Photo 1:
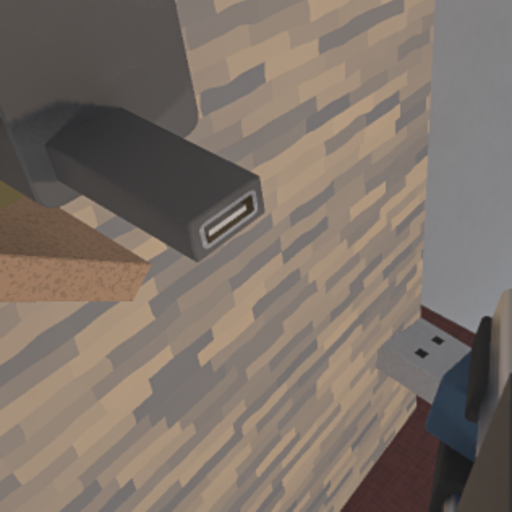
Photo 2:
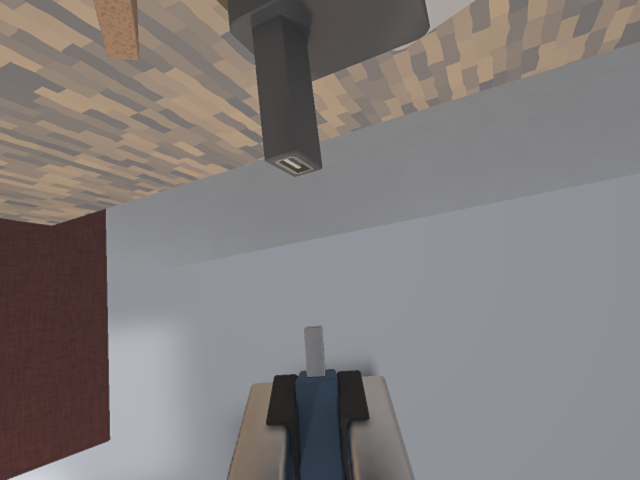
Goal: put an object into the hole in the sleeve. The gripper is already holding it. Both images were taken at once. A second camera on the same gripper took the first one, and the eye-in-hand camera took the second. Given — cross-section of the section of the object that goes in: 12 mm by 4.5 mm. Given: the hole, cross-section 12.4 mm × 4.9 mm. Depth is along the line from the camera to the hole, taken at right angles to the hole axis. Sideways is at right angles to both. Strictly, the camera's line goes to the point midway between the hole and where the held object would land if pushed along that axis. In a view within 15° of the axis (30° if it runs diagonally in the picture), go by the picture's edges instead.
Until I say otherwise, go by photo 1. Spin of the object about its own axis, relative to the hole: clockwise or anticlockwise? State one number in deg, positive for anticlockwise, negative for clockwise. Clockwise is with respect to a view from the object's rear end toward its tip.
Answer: -24.1
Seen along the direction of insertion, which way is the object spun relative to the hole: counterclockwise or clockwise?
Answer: It's spun clockwise.
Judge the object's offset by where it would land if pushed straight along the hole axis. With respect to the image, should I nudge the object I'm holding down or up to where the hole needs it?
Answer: up
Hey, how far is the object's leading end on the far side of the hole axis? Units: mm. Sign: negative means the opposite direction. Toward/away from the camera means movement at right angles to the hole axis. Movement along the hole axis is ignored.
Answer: -7.6
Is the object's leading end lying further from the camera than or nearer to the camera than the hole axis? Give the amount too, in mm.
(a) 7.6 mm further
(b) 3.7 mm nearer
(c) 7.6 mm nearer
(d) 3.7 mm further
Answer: c
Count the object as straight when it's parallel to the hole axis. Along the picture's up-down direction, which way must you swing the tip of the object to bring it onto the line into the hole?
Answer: Downward
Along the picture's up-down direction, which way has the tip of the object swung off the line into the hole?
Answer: Upward
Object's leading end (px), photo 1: (398, 340)
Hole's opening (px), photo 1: (230, 218)
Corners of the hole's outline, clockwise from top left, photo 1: (203, 227), (251, 193), (254, 210), (207, 245)
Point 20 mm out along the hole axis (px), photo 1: (303, 258)
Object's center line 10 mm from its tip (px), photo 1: (447, 371)
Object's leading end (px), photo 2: (313, 326)
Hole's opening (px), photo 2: (295, 165)
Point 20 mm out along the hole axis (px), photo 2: (302, 228)
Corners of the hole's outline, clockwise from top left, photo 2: (277, 161), (292, 157), (311, 169), (297, 172)
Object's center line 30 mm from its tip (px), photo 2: (321, 449)
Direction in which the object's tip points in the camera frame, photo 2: [-0.06, -0.98, 0.19]
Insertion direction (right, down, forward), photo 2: [-0.11, -0.98, 0.18]
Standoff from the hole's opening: 48.4 mm
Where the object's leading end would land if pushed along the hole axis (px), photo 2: (294, 154)
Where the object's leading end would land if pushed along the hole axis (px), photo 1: (195, 226)
